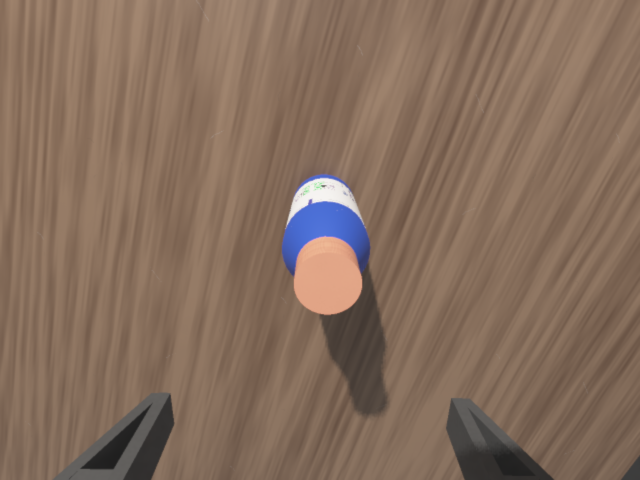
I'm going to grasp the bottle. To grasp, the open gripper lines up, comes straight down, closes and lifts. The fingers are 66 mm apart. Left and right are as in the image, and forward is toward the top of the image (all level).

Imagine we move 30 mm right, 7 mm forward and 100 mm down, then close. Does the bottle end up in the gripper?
No.

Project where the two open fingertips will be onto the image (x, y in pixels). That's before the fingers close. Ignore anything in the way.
(309, 239) and (447, 242)

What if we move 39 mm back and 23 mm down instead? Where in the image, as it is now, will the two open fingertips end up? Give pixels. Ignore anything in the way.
(212, 451) and (413, 454)

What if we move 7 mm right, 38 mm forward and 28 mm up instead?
(119, 339) and (596, 348)

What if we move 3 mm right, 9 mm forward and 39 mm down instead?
(220, 297) and (422, 301)

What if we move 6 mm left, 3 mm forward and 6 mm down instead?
(154, 380) and (417, 385)

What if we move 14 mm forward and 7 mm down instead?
(174, 342) and (444, 347)
